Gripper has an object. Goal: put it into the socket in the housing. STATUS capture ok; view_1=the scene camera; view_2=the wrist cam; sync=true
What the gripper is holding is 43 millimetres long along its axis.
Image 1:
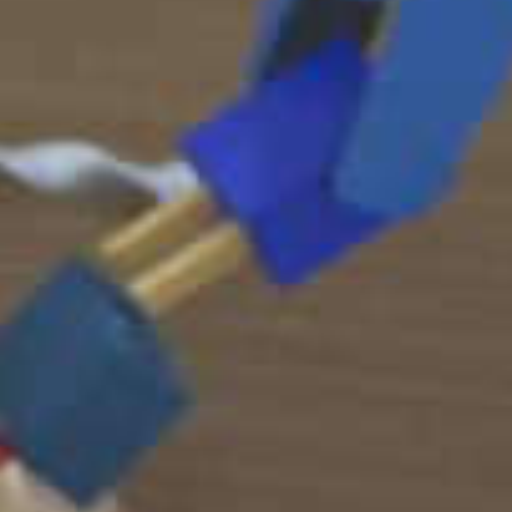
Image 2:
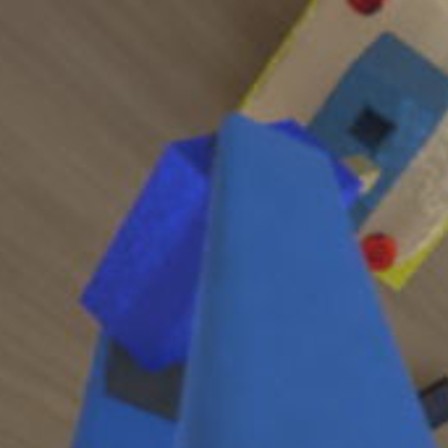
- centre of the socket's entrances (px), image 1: (131, 326)
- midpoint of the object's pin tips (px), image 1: (124, 280)
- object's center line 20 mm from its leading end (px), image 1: (252, 199)
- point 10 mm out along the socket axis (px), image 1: (183, 272)
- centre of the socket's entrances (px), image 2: (344, 163)
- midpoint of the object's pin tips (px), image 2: (343, 205)
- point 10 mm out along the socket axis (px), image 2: (328, 183)
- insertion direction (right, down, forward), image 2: [0.29, -0.35, 0.89]
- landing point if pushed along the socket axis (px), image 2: (348, 198)
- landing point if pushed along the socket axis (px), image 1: (106, 298)
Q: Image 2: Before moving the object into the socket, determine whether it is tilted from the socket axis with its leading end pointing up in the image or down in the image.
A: down
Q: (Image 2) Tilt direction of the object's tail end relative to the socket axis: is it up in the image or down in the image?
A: up
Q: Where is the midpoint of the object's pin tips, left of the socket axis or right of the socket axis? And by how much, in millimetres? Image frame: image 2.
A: 0.8 mm right
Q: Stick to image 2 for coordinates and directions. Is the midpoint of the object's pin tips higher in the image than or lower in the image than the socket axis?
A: lower
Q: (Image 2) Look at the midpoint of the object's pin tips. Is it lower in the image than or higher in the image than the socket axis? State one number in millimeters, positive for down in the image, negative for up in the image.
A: 5.0
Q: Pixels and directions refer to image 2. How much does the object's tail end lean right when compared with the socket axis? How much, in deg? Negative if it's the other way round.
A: -18
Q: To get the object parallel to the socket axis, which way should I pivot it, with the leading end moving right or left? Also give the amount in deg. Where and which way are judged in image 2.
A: 18° left
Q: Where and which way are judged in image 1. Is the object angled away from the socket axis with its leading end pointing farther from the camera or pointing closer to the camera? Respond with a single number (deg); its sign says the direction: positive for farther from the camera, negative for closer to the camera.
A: -14
